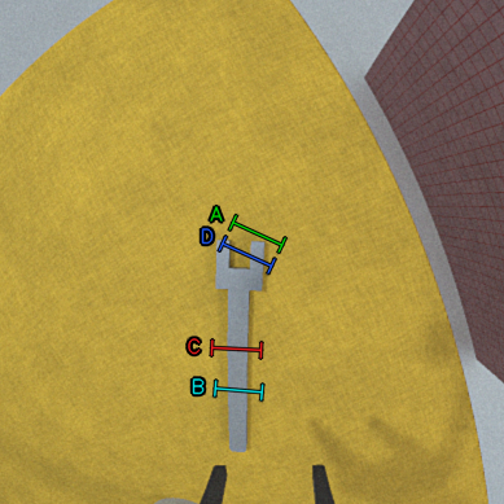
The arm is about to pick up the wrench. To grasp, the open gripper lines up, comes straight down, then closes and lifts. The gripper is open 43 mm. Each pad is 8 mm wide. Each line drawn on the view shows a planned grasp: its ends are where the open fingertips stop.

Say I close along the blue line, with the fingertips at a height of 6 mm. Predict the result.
A finger hits the wrench on the way in.
